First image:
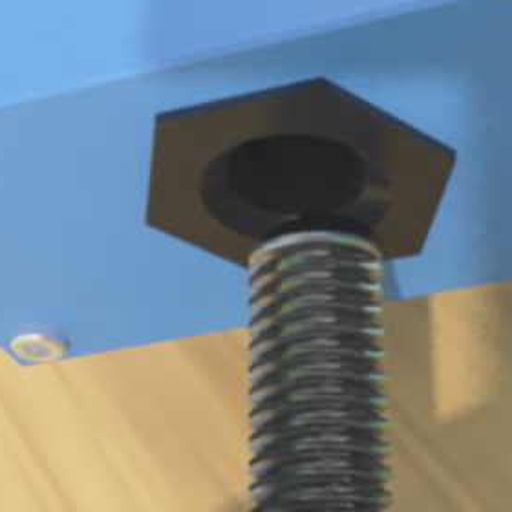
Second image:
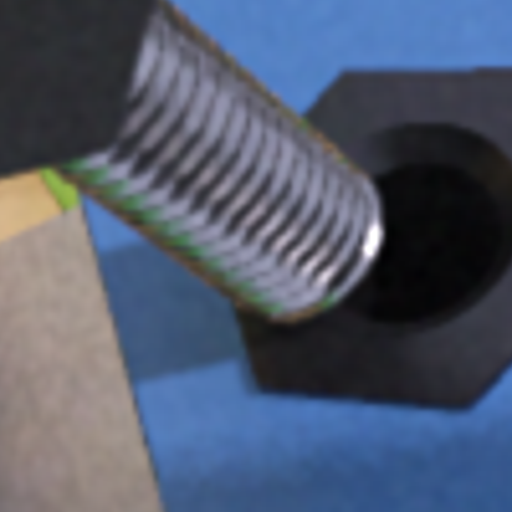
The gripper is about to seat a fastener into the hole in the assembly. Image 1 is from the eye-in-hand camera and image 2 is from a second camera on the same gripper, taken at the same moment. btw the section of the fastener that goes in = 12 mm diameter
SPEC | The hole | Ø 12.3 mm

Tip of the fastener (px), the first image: (315, 254)
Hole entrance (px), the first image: (295, 193)
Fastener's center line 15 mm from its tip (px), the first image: (319, 426)
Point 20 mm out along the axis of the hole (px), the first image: (282, 410)
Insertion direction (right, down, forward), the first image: [0.00, -0.75, 0.66]
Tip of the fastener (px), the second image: (304, 243)
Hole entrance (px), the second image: (401, 228)
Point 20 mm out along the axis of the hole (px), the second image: (316, 67)
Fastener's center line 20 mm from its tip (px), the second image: (144, 115)
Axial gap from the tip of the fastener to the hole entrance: 2.3 mm
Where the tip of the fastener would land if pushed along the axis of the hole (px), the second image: (314, 259)
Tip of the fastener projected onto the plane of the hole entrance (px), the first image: (316, 232)

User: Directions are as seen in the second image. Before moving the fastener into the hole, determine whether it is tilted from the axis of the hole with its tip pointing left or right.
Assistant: Right

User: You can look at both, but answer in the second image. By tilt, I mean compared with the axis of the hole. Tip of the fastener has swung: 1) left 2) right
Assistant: 2

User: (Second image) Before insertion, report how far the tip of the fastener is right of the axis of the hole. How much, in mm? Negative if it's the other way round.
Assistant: -5.9

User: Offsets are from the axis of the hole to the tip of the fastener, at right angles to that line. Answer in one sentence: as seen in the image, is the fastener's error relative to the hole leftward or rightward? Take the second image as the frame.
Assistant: Its error is leftward.

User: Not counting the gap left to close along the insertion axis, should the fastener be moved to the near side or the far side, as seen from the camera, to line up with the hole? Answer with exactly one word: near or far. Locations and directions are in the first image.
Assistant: near
